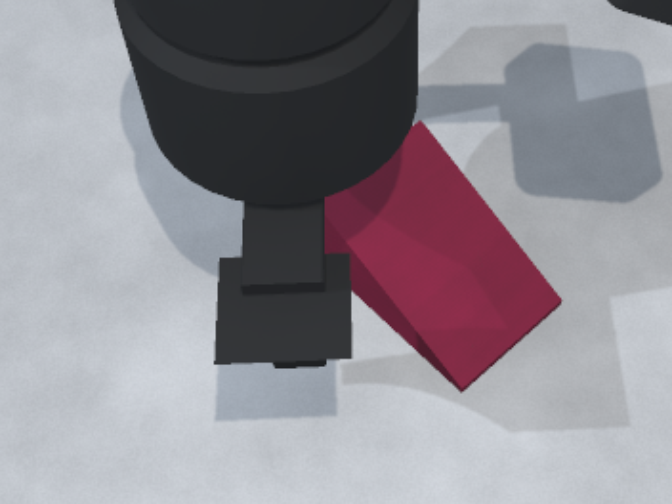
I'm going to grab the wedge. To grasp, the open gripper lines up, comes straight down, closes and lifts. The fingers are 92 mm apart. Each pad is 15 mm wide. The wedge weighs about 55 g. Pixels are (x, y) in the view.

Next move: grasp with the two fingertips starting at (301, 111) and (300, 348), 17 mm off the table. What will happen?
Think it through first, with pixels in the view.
Way in: clear.
The fingers overlap it by 19 mm from their tips.
They meet a corner or a slope.
That's too steep for friction to hold.
Answer: It slips out as the fingers close.
